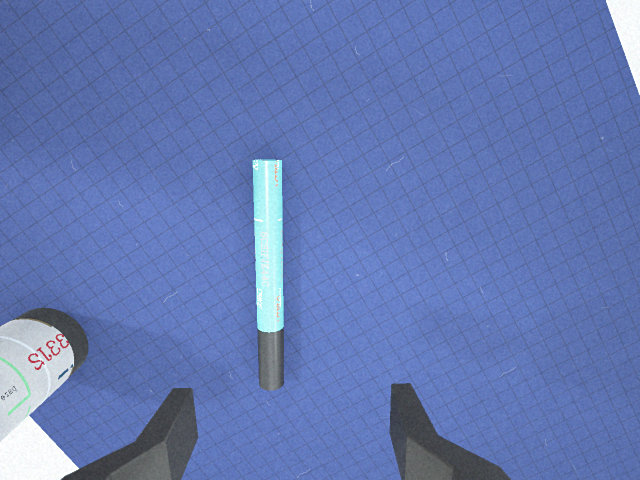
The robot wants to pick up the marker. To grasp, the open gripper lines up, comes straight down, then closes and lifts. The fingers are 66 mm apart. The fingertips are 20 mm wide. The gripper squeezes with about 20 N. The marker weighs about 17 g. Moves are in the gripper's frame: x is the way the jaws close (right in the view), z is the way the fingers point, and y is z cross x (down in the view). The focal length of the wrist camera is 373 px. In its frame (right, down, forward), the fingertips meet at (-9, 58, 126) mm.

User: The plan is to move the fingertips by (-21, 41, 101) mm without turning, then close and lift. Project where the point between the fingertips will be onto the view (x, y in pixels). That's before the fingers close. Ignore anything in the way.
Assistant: (272, 356)

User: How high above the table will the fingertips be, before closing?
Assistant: 9 mm

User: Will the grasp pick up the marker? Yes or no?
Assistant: Yes

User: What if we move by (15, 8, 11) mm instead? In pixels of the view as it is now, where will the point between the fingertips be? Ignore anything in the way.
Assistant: (334, 408)

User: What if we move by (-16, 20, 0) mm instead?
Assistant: (250, 460)

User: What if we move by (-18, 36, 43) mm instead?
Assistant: (263, 414)
